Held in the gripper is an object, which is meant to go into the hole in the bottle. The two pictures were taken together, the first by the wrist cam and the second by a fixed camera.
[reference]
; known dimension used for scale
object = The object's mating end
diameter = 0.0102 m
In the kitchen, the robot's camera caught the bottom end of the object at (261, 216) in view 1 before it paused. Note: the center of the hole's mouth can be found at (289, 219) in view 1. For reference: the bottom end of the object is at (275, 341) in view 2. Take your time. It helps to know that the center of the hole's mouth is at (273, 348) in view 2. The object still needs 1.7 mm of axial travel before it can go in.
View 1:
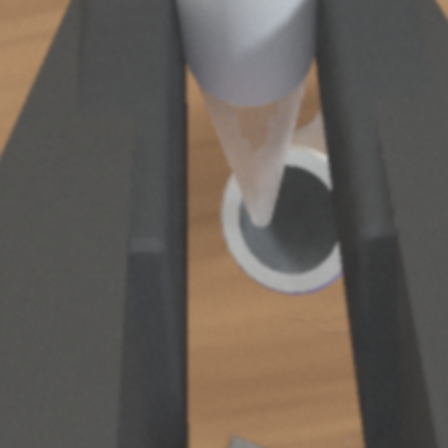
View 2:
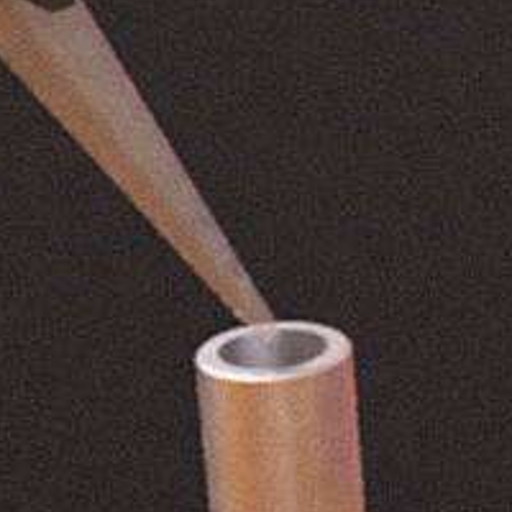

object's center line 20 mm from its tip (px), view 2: (151, 175)
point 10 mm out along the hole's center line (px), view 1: (262, 238)
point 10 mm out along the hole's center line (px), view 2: (264, 251)
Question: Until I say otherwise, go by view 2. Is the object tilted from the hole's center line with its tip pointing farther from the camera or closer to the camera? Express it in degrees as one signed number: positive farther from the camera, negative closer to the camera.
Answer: -7
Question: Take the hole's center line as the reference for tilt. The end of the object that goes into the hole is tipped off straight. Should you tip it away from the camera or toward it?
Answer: away
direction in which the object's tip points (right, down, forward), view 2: [0.57, 0.78, 0.26]
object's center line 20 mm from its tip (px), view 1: (256, 147)
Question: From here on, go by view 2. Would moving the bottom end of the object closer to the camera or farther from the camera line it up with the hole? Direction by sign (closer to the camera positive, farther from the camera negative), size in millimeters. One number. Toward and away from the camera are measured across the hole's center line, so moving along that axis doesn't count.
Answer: -3
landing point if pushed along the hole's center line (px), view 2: (276, 357)
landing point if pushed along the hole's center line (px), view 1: (265, 213)
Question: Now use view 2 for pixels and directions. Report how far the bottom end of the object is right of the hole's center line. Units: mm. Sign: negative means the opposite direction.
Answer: 0
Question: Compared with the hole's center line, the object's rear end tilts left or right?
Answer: left
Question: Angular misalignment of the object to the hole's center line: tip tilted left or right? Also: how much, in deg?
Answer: 31° right
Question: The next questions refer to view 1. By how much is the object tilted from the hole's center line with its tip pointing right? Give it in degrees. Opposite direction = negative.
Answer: -13
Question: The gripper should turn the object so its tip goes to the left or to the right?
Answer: So the tip goes to the right.
